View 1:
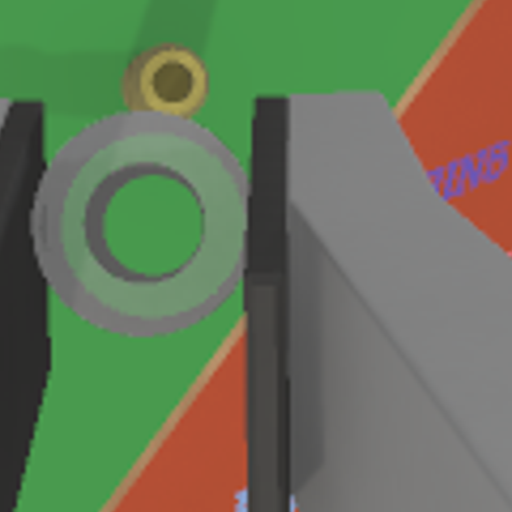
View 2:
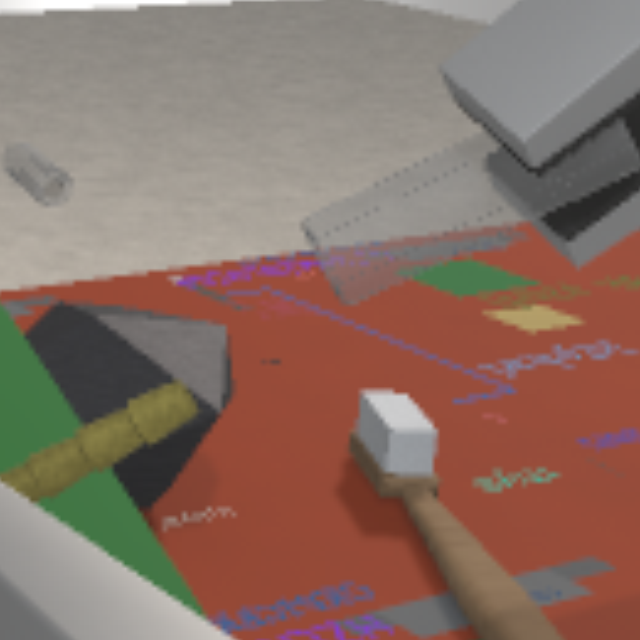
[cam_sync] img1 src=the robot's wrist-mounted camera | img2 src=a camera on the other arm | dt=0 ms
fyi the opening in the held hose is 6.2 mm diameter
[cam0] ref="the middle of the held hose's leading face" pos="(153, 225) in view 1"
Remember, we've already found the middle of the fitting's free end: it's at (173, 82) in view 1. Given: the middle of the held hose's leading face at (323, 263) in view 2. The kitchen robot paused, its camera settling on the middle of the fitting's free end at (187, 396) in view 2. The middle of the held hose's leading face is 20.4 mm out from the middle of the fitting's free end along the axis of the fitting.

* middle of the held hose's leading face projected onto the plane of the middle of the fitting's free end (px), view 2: (172, 347)
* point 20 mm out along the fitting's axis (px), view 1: (186, 78)
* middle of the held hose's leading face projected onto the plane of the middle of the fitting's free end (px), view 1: (142, 215)
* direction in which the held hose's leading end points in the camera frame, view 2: [-0.84, 0.45, 0.29]
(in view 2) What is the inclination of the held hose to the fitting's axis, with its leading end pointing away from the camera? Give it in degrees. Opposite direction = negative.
-1
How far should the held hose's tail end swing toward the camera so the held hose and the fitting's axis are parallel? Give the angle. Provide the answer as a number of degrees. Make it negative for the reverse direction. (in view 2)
1
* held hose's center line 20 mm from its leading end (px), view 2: (484, 186)
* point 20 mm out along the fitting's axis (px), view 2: (341, 313)
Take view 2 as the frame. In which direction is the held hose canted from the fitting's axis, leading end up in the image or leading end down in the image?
up
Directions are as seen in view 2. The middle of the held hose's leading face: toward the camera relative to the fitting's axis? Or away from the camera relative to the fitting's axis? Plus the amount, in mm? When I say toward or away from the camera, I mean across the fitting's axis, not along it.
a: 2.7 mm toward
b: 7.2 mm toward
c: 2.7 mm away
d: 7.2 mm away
d
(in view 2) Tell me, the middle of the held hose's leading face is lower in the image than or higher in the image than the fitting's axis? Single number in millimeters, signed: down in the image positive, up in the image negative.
-5.9
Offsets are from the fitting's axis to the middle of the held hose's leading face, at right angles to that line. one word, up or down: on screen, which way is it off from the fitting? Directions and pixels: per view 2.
up
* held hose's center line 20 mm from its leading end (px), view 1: (149, 224)
